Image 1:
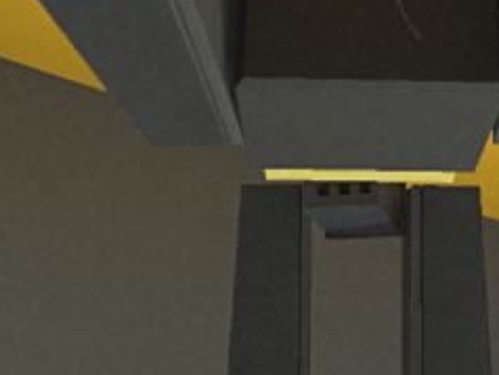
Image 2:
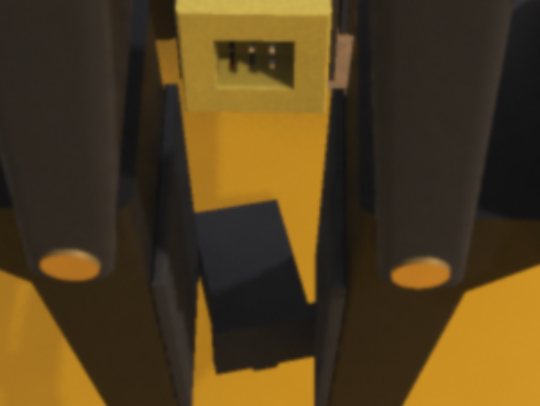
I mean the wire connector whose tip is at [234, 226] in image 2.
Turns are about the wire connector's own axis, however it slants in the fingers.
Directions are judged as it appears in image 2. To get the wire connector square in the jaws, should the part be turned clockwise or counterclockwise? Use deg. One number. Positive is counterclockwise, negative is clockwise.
0

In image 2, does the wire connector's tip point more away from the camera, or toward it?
away
